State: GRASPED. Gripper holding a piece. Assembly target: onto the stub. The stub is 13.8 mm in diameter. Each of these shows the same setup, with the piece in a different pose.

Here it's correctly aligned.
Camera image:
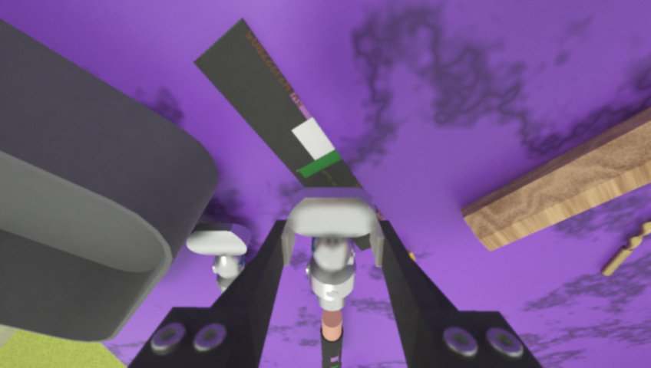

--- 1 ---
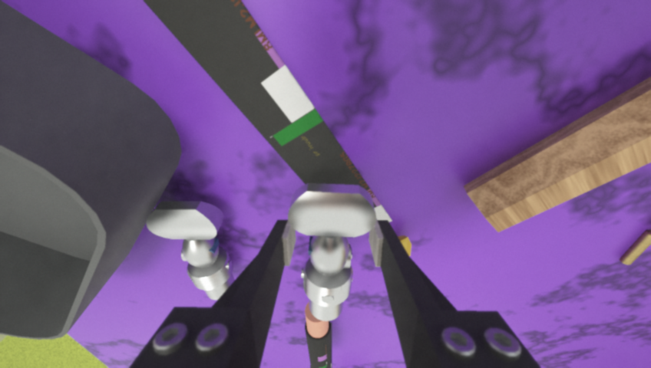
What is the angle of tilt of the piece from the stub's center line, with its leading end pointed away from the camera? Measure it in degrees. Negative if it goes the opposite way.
-6.0
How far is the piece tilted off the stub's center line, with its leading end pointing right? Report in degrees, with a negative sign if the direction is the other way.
-3.3
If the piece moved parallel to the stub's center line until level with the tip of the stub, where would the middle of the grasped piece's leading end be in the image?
(326, 309)
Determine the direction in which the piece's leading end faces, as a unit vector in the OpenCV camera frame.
[-0.04, 0.85, 0.53]

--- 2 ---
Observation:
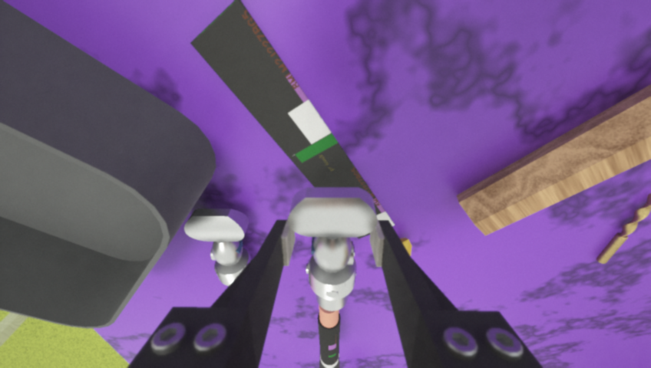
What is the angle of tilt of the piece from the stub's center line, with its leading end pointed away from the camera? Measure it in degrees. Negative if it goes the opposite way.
0.0
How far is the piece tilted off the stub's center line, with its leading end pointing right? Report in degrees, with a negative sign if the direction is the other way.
0.0
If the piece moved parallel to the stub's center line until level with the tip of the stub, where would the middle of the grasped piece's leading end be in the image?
(331, 312)
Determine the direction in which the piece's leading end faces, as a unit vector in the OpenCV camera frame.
[0.01, 0.79, 0.62]

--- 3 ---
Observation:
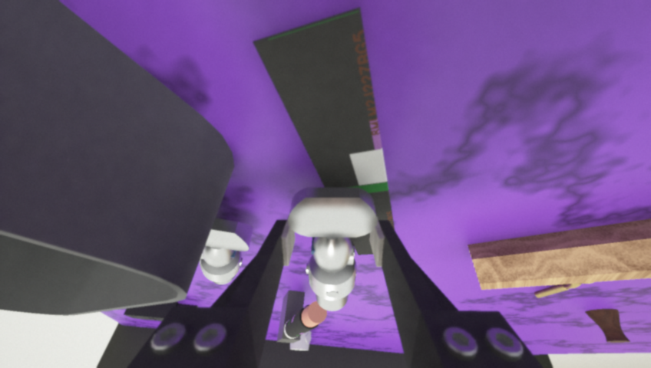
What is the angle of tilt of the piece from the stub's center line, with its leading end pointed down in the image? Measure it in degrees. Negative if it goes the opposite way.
15.5
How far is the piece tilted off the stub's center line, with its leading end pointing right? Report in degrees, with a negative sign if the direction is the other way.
15.8
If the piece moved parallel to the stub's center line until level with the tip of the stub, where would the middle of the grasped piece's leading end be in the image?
(318, 304)
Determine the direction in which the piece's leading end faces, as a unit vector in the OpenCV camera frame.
[0.01, 0.79, 0.62]

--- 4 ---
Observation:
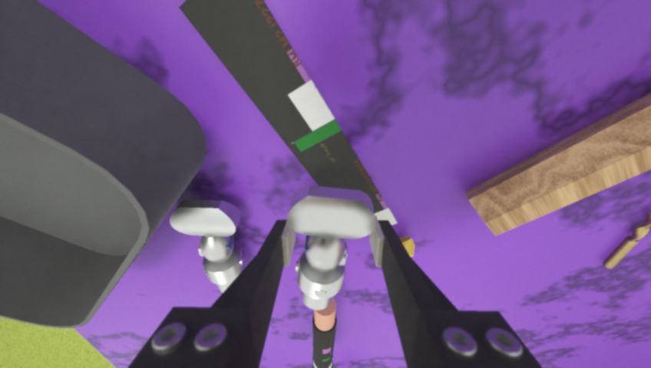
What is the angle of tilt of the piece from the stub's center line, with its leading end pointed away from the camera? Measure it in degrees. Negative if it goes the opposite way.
0.3
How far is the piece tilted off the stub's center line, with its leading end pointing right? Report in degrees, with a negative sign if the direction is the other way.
-5.1
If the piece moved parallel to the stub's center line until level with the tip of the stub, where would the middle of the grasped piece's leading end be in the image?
(317, 304)
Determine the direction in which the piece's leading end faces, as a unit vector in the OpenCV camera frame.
[-0.11, 0.78, 0.62]

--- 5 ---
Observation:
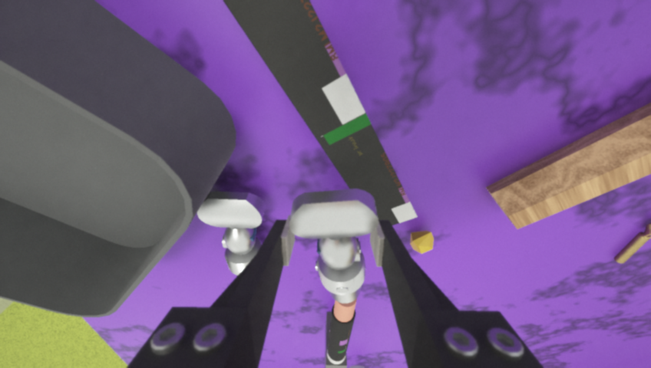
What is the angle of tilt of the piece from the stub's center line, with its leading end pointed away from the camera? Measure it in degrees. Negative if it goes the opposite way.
6.1
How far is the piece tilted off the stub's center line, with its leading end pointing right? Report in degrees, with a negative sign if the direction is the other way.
7.9
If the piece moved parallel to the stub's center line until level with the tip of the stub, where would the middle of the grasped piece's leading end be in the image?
(343, 296)
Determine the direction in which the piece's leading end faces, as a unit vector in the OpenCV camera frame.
[0.12, 0.73, 0.67]
